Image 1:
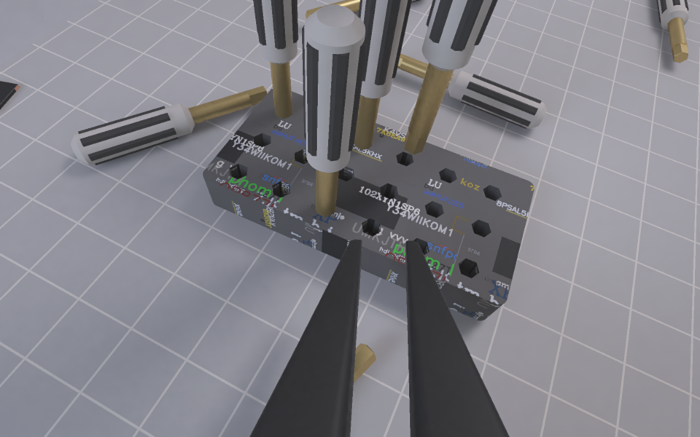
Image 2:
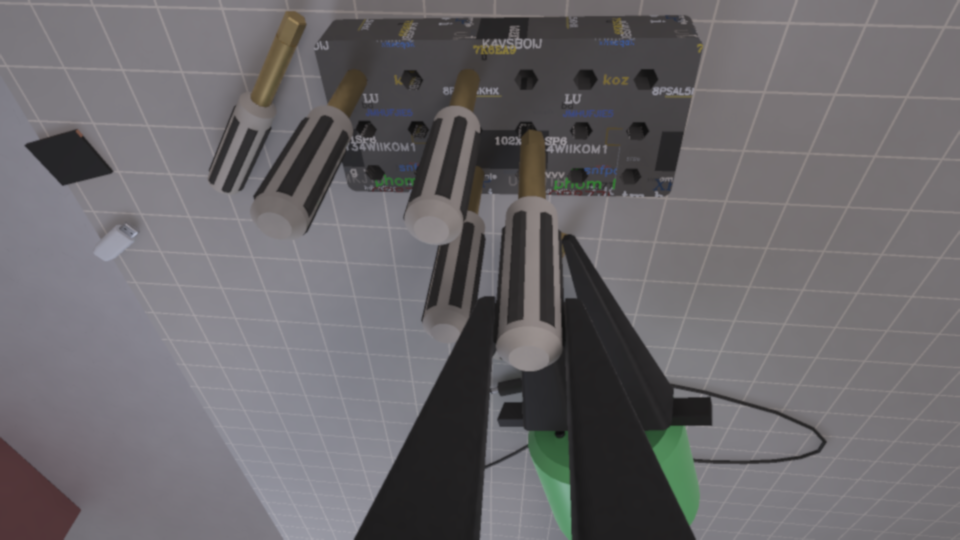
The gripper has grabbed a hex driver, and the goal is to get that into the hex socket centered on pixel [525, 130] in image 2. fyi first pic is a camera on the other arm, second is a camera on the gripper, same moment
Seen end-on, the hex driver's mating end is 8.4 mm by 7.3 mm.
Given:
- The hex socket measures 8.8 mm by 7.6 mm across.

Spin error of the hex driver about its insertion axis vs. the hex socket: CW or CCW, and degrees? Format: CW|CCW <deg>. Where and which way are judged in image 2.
CW 11.1

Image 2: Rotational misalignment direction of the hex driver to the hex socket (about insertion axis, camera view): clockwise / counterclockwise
clockwise

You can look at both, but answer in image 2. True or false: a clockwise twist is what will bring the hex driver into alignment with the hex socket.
False

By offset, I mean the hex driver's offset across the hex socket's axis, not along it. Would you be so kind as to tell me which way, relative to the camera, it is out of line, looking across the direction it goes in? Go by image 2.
Toward the camera

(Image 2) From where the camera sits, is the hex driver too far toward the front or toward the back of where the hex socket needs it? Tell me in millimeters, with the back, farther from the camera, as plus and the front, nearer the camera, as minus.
-9.0 mm

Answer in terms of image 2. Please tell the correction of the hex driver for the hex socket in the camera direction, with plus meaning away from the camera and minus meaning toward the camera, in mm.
+9.0 mm

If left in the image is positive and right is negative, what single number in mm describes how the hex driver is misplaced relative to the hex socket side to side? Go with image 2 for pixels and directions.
-2.8 mm

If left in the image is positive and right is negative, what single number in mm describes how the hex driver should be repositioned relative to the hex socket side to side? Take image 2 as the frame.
+2.8 mm
